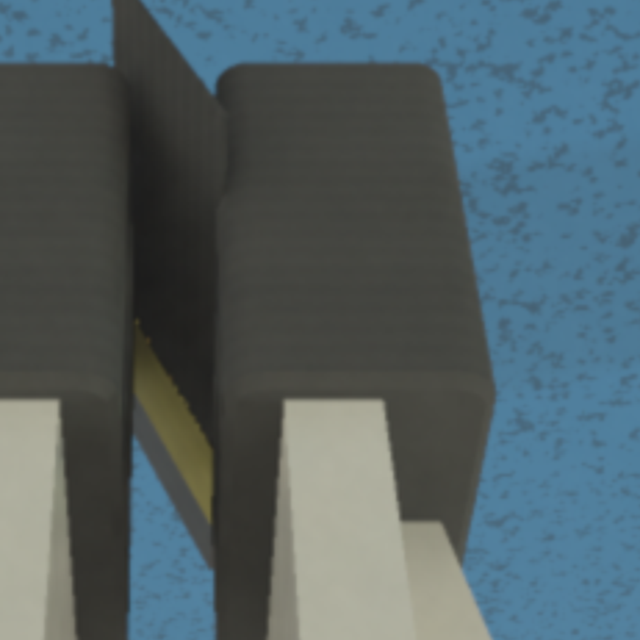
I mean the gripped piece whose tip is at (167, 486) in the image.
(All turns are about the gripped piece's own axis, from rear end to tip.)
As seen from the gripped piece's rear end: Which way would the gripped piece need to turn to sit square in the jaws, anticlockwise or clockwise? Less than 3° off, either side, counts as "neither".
clockwise
